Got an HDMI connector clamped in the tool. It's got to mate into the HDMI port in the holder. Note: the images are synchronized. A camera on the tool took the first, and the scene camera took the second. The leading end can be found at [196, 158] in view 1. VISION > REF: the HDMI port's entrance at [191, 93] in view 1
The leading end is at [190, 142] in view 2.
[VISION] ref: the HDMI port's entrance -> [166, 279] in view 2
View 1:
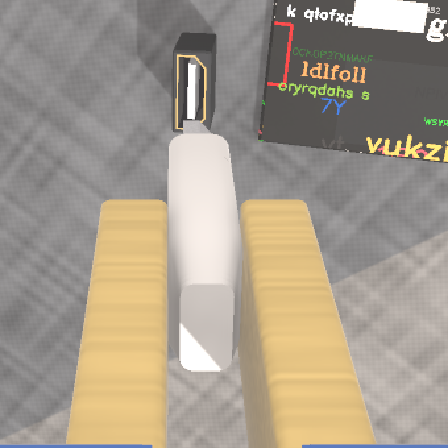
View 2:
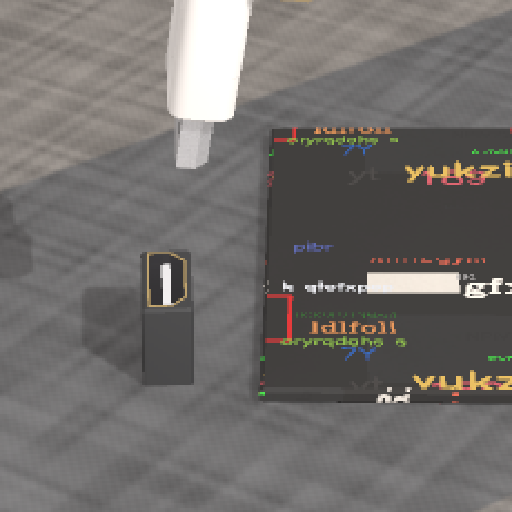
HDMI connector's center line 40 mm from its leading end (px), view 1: [205, 319]
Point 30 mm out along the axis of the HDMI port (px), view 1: [169, 156]
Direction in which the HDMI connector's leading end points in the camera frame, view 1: [0.00, -0.39, 0.92]
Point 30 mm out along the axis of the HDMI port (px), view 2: [163, 95]
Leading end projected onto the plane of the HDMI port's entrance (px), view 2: [191, 288]
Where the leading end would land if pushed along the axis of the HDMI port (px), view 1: [209, 107]

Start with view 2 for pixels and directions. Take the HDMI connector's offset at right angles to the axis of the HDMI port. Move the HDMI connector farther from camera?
Yes

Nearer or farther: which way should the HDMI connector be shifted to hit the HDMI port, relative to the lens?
Farther

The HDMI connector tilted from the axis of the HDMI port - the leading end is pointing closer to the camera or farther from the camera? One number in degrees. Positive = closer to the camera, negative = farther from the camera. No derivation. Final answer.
-4.3

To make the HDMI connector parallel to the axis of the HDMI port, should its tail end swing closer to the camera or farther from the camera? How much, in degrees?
Farther, 4.3 deg

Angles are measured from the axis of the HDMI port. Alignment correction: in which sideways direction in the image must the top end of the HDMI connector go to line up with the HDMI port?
Left

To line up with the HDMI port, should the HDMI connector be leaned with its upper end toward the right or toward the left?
Its upper end should be leaned toward the left.

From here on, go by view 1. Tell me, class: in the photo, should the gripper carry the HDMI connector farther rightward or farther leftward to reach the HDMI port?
It should carry it farther leftward.

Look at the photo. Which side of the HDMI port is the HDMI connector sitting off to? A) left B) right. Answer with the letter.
B
